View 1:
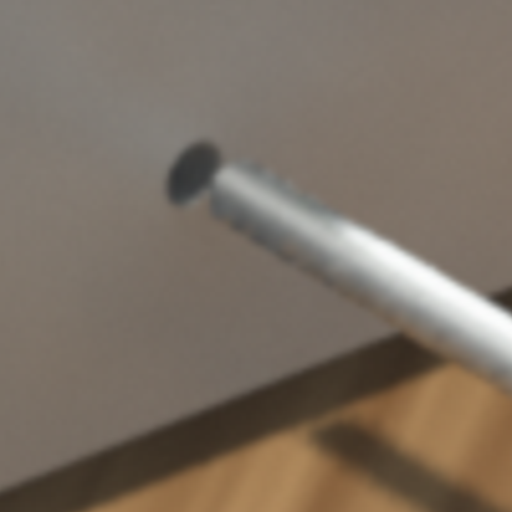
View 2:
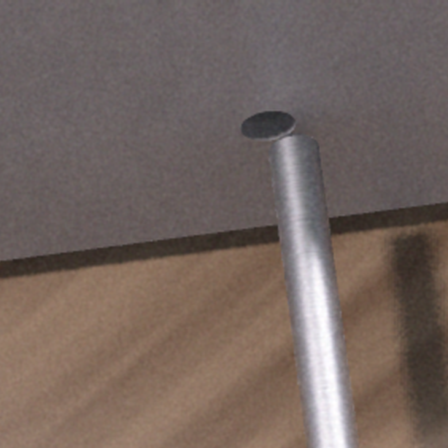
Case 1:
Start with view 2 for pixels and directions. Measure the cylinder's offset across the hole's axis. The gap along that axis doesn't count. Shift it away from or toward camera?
Toward
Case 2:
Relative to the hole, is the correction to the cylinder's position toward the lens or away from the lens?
Toward the lens
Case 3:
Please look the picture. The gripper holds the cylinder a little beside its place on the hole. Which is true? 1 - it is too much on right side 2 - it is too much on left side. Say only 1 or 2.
1
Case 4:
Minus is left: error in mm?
2.2 mm
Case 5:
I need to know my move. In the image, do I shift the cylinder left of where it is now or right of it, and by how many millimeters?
Left of it, 2.2 mm
